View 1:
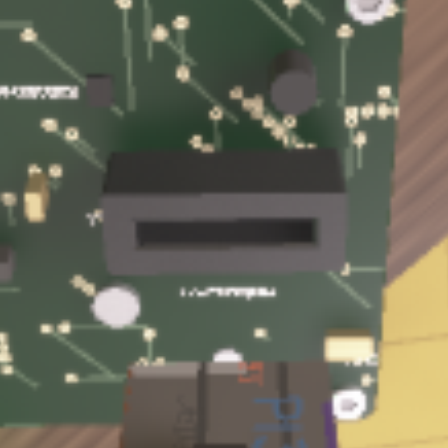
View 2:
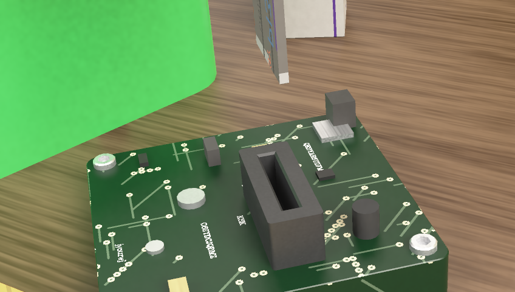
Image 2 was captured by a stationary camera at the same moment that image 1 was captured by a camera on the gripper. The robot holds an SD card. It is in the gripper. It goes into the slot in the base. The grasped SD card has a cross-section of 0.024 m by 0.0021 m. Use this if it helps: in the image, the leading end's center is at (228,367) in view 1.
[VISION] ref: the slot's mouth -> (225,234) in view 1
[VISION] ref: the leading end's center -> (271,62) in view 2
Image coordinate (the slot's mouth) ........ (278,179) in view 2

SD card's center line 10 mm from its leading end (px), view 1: (228,421)
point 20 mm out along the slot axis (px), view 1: (224,313)
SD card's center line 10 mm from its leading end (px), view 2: (268,21)
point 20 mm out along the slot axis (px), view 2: (272,109)
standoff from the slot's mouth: 32 mm
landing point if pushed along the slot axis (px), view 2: (281,180)
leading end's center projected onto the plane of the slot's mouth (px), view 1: (229,230)
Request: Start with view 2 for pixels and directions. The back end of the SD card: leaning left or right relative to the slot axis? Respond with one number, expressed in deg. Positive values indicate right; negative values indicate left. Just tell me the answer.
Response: 0.2
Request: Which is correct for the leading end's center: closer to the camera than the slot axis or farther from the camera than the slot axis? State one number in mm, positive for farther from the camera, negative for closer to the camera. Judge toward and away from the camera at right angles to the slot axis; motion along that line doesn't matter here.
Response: 0
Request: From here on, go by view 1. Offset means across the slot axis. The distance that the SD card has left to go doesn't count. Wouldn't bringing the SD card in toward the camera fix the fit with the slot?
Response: No
